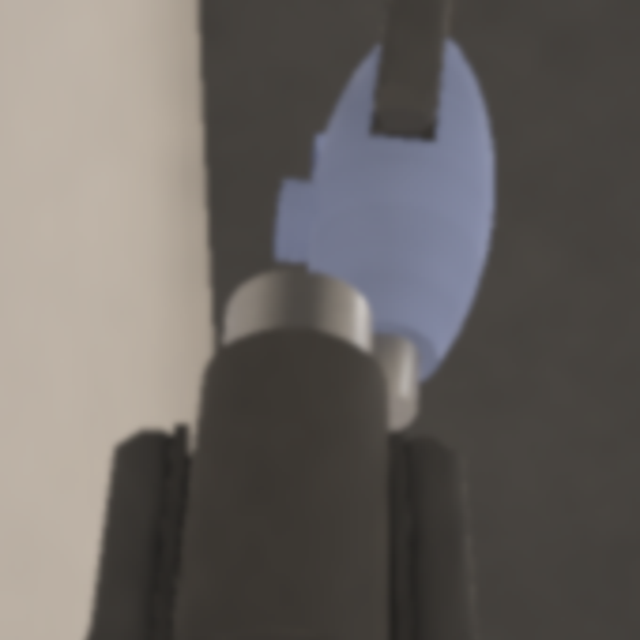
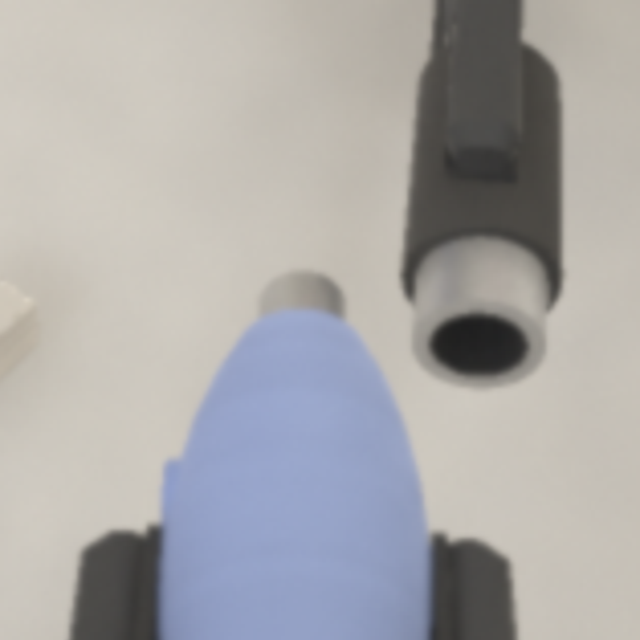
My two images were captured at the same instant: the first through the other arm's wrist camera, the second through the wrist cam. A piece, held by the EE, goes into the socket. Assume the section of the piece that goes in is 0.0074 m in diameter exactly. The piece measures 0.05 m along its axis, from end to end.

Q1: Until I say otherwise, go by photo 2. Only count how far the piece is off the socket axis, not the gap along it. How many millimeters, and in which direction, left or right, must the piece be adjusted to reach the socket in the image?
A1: 15.6 mm, right

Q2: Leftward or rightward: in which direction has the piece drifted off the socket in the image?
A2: Leftward

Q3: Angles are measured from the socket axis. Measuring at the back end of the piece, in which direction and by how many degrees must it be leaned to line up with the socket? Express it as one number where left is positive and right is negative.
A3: +5°

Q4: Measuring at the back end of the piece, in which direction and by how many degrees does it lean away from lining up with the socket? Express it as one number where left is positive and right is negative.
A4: -5°

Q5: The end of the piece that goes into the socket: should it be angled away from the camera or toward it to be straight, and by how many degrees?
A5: Toward the camera, 6°

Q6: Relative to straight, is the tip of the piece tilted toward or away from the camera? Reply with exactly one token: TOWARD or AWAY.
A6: AWAY

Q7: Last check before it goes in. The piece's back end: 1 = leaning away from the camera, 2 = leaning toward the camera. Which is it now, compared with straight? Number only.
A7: 2

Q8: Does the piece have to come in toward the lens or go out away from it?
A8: out

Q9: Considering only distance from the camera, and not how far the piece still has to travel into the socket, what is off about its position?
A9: It is too close to the camera
